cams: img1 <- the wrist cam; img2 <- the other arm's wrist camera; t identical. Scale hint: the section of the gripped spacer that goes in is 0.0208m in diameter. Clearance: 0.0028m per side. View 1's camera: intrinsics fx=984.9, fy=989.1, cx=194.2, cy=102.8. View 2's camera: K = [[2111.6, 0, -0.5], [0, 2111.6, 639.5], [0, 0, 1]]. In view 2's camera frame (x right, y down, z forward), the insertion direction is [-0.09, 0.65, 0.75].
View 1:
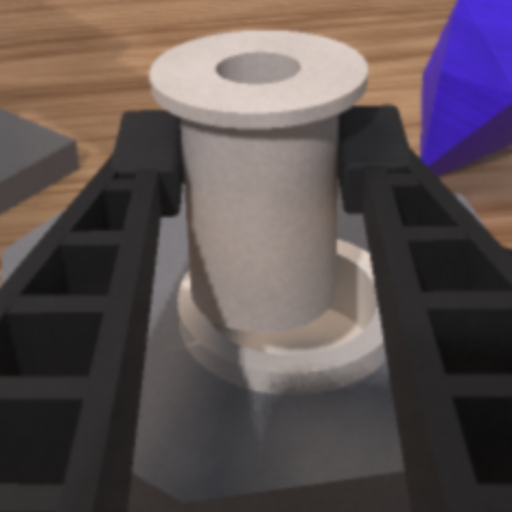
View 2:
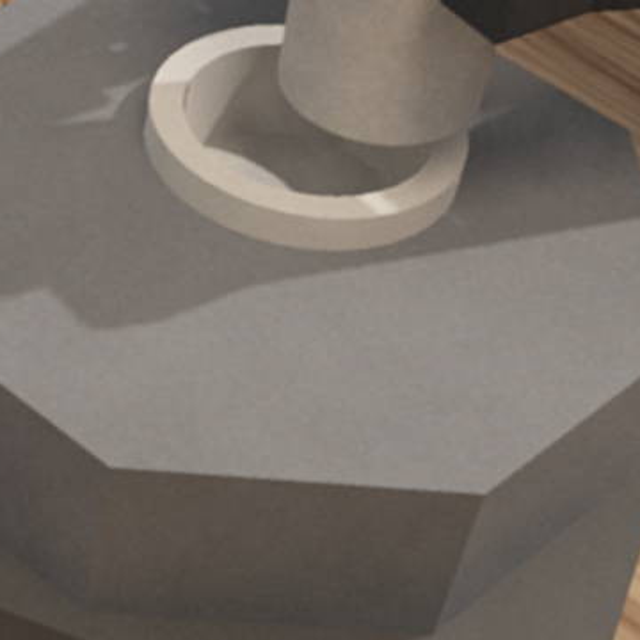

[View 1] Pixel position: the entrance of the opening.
(288, 295)

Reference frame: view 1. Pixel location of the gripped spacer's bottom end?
(263, 287)

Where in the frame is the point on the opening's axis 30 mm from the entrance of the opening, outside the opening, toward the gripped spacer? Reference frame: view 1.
(286, 117)

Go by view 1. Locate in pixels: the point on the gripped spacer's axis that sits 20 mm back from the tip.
(260, 162)

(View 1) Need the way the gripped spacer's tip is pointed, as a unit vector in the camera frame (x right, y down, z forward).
[0.05, 0.91, 0.41]

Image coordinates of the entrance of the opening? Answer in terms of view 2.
(309, 117)

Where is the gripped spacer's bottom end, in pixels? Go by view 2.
(379, 81)

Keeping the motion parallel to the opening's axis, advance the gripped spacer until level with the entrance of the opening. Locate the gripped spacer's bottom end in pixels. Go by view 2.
(368, 124)

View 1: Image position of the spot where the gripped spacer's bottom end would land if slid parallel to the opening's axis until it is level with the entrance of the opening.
(263, 316)

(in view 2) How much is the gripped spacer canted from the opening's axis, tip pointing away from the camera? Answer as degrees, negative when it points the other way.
2

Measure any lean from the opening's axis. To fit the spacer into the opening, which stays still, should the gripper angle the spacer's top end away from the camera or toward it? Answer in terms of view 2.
Angle the top end 2 degrees away from the camera.

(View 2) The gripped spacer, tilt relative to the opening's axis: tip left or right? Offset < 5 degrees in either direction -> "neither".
neither

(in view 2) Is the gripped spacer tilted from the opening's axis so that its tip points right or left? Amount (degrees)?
2 degrees right

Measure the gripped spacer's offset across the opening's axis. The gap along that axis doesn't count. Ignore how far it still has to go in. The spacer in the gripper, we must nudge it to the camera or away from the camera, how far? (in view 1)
Away from the camera, 4.9 mm.
